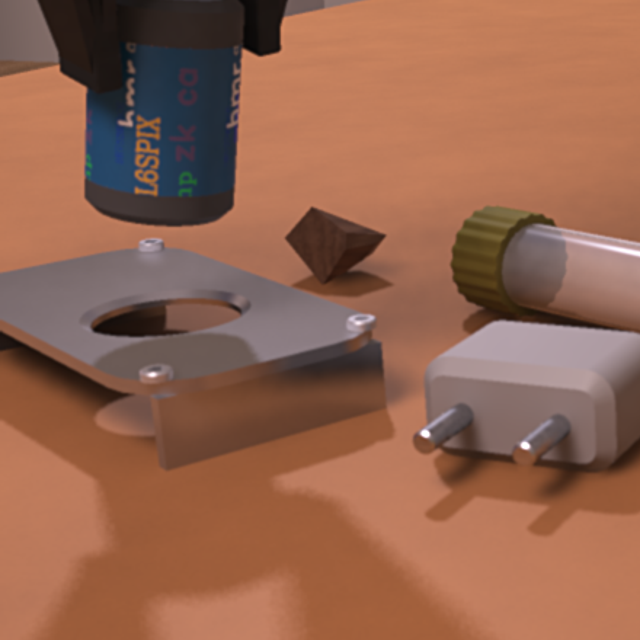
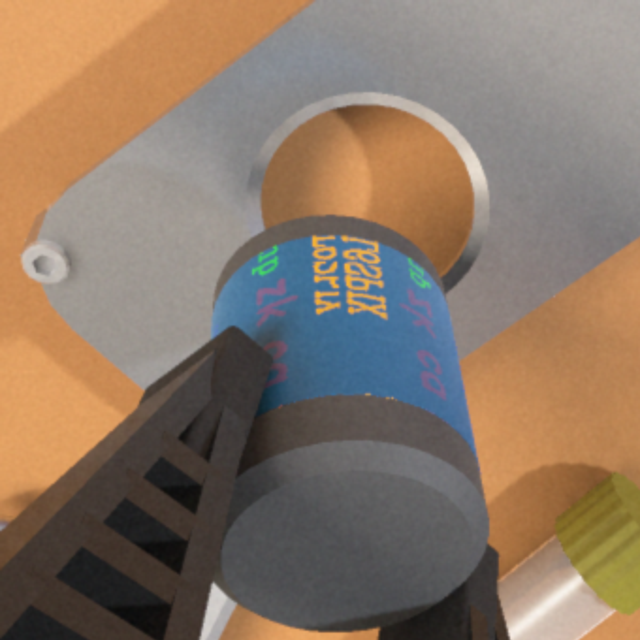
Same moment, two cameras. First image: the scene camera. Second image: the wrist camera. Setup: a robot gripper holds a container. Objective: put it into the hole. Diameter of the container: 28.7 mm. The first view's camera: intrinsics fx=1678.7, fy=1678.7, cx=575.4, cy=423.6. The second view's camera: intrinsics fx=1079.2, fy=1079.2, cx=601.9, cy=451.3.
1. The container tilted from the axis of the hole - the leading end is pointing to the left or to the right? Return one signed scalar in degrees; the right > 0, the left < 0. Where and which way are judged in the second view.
2

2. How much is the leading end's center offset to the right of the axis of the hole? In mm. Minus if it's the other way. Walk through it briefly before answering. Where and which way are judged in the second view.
Leading end at (332, 303), hole at (371, 212)
Gap along the axis ≈ 22.9 mm
Pushed straight in, it lands at (324, 230)
Its miss has a component of 49.1 px to the left
Scale that way ≈ 7.04 px/mm
Offset = 49.1 / 7.04 = 7.0 mm
Final answer: -7.0

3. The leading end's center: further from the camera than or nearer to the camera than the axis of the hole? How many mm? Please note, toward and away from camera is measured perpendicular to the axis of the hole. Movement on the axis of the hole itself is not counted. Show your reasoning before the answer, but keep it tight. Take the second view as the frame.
The second view: leading end at (332, 303), hole at (371, 212)
The first view: leading end at (159, 209), hole at (165, 312)
Let g be the gap along the axis, d the offset away from the second view's camera, and s the offset to the right in the second view
s ≈ -7.0 mm
In the second view it looks 10.4 mm out along the axis: 0.39 g + 0.92 d + 0.05 s = 10.4
In the first view it looks 20.2 mm out along the axis: 0.96 g - 0.03 d + 0.26 s = 20.2
Solving: g = 23.0 mm, d = 1.9 mm
Final answer: 1.9 mm further

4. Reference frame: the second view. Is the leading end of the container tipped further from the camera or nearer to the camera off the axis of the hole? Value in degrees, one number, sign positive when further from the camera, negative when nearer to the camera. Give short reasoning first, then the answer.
If it were straight, the container would be seen about 27° from end-on
It's seen about 36° from end-on
Its tail end leans 36 - 27 = 9° further from the camera, so its leading end points nearer to the camera
Final answer: -9

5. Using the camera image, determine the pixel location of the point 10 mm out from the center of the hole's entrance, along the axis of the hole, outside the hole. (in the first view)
(160, 265)

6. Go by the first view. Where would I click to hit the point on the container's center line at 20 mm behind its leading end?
(163, 109)

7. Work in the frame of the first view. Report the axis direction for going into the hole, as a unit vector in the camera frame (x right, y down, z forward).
[0.03, 0.94, 0.34]

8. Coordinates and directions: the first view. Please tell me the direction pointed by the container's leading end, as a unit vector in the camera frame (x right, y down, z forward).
[-0.12, 0.93, 0.35]

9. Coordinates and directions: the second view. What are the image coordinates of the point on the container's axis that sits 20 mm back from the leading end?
(339, 407)

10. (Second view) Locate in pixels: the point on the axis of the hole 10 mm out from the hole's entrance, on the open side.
(377, 241)

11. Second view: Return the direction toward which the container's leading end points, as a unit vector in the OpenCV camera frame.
[-0.22, -0.69, 0.69]

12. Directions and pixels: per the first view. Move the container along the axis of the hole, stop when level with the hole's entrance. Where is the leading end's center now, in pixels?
(173, 320)

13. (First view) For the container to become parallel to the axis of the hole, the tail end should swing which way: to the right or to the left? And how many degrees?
9° left

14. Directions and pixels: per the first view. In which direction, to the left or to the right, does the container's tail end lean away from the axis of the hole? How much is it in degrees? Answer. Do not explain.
9° right
